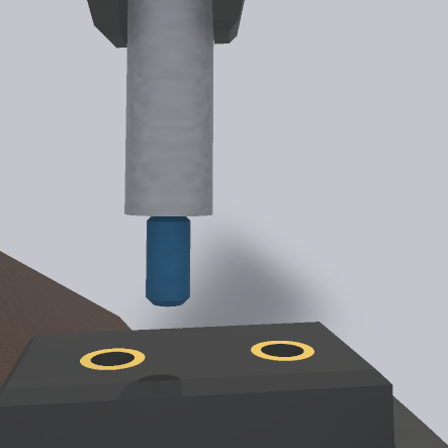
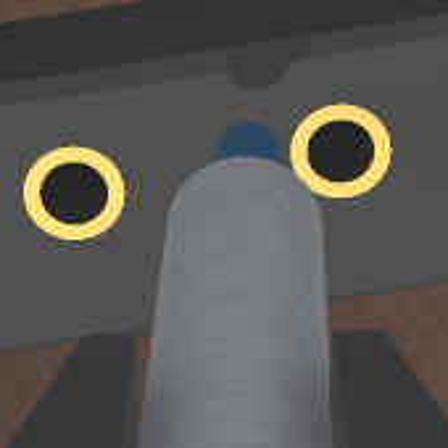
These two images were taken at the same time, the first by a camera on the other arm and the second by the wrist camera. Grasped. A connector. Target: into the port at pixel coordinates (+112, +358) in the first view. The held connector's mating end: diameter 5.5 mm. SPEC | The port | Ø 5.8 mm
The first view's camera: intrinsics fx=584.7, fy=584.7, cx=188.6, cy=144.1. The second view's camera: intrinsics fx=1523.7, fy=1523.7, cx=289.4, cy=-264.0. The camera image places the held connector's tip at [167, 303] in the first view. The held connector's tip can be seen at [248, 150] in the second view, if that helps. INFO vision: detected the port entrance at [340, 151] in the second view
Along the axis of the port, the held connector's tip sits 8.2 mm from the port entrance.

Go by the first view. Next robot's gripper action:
Shift the connector 7.1 mm left and 5.3 mm away from the camera. Then push it straight in.
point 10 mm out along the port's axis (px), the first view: [111, 282]
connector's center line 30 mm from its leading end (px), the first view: [170, 64]
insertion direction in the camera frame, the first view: [0.02, 1.00, -0.03]
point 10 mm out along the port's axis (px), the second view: [349, 210]
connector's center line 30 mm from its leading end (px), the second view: [237, 400]
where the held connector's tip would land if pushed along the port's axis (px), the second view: [247, 106]
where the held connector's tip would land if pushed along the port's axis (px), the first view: [169, 370]
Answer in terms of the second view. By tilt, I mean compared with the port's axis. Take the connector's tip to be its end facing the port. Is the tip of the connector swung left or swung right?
It's swung right.
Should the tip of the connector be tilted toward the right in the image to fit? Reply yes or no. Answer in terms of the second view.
no
